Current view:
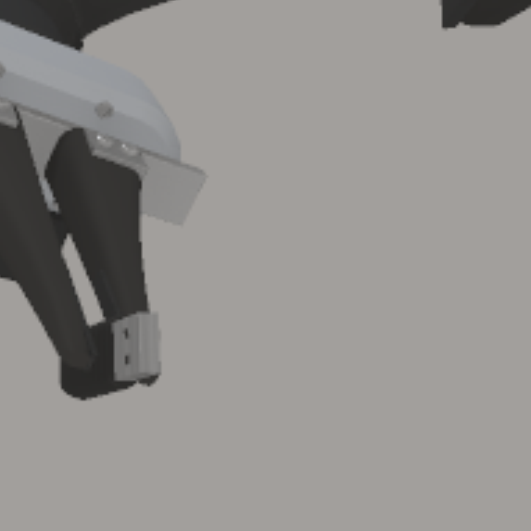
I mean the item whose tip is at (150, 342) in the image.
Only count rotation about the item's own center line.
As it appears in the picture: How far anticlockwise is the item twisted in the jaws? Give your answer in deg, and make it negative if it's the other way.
12

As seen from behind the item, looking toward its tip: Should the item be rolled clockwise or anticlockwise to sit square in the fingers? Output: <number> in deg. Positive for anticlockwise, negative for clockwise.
12
